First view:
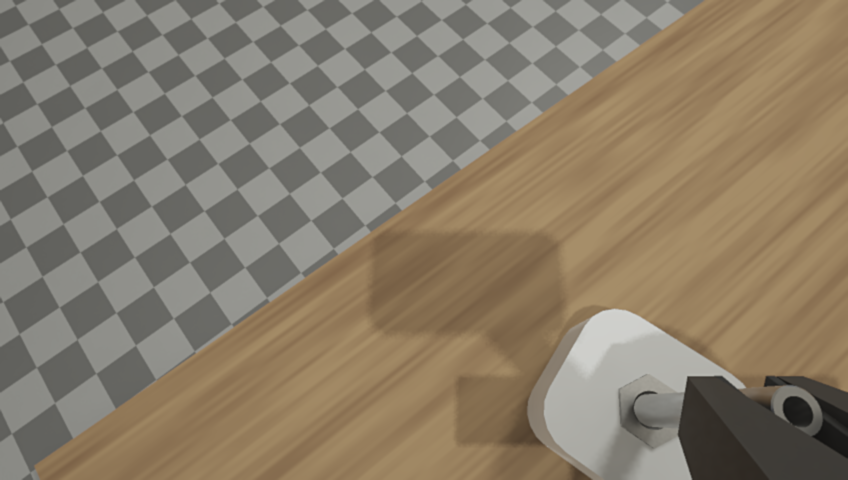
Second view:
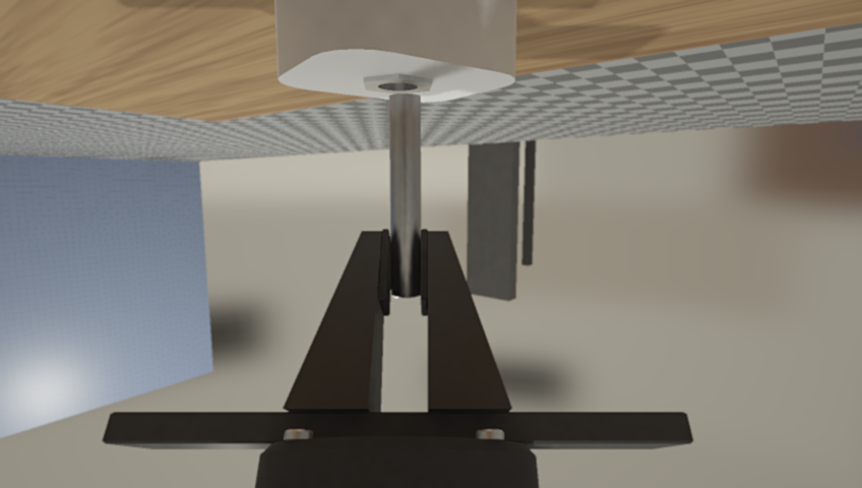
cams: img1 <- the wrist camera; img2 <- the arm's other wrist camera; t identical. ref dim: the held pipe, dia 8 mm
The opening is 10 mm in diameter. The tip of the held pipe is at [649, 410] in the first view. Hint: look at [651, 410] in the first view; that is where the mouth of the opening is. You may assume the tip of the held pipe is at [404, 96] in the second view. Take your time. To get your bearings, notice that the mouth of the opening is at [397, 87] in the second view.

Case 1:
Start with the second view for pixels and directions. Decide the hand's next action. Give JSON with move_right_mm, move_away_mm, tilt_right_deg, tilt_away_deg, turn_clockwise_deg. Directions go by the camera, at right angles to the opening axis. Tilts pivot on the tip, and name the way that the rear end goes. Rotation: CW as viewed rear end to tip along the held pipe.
{"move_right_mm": -1.7, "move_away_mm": 0.1, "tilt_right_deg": 0, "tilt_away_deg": 0, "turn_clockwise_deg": 0}
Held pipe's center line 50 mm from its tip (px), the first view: [794, 411]
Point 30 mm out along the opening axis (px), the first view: [720, 411]
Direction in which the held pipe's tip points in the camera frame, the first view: [0.00, 0.35, 0.94]
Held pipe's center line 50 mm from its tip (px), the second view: [406, 292]
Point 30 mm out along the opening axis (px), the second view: [398, 207]
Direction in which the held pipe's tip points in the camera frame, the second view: [0.00, -0.99, -0.14]
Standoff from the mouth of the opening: 2.3 mm
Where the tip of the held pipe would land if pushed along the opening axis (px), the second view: [404, 87]
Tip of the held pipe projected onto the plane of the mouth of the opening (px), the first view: [645, 410]
